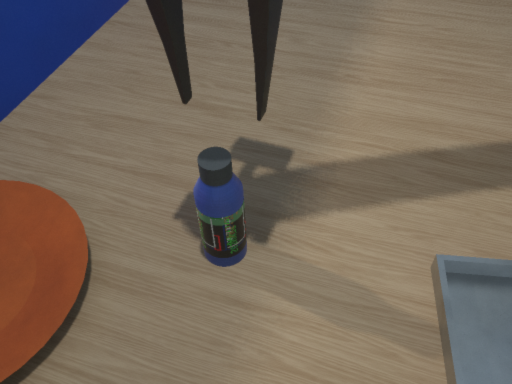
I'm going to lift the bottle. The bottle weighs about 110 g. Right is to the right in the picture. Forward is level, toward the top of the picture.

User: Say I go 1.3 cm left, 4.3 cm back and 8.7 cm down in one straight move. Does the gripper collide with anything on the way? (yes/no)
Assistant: no
